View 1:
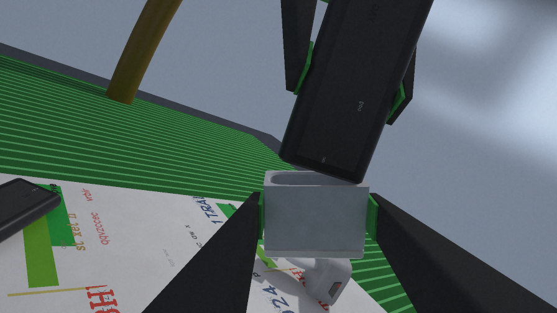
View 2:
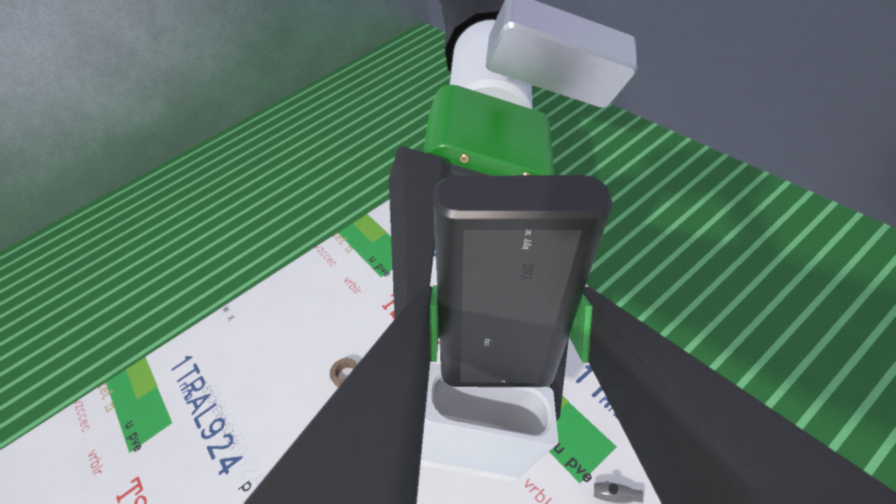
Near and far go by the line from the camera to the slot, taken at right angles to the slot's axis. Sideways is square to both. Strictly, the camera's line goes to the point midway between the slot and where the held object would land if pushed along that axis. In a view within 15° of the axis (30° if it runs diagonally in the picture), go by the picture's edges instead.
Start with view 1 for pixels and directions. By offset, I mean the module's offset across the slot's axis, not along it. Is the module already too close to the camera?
Yes
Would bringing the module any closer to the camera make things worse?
Yes
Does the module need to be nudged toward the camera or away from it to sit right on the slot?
Away from it
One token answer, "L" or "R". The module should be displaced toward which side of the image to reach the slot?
L
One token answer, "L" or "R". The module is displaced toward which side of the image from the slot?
R
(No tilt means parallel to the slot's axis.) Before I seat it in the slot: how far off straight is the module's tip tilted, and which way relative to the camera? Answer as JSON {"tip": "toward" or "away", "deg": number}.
{"tip": "toward", "deg": 7}
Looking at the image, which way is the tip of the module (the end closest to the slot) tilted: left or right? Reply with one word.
left
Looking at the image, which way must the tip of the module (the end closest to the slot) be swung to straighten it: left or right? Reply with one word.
right
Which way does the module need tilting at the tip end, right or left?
Right
